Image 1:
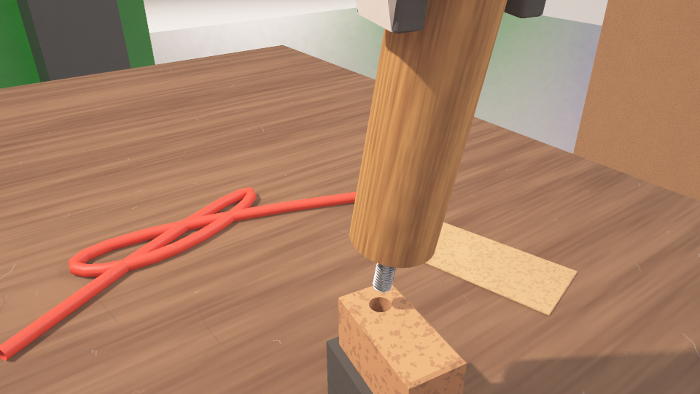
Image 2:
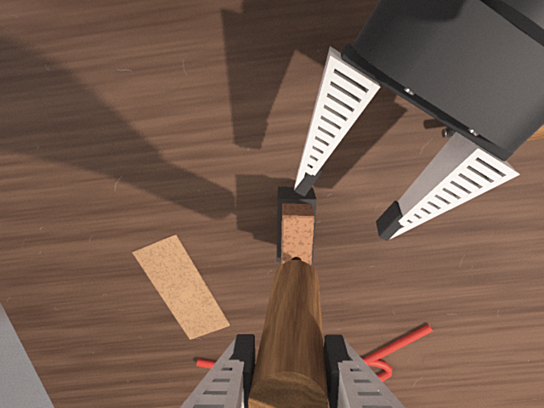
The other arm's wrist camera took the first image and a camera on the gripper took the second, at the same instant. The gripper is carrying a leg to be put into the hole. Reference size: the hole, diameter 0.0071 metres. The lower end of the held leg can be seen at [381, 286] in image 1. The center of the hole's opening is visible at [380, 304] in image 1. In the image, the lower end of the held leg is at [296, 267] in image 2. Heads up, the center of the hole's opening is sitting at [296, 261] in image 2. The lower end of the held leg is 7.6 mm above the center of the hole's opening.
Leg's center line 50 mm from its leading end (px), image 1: [414, 141]
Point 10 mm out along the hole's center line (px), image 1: [381, 278]
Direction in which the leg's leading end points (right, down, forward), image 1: [-0.13, 0.82, 0.56]
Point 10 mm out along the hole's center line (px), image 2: [297, 270]
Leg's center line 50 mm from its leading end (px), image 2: [294, 311]
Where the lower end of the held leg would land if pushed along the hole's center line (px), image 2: [296, 260]
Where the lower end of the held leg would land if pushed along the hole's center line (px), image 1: [381, 305]
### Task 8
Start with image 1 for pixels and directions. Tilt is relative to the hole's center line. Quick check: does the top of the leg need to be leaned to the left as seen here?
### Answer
Yes.
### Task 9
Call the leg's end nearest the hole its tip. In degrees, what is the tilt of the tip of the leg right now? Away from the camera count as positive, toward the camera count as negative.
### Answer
+5°
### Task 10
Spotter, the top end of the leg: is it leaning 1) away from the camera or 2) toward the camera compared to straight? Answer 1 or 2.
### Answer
2
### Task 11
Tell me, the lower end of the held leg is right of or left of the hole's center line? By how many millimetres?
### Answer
Right, 0.3 mm
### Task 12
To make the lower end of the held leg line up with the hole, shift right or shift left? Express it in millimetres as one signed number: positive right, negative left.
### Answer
-0.3
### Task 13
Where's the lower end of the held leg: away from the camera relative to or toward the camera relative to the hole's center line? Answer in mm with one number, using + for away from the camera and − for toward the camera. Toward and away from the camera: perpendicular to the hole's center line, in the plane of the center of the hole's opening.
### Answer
-0.4
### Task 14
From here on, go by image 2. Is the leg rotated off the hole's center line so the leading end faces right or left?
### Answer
Right
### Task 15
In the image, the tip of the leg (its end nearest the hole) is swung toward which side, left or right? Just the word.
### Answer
right
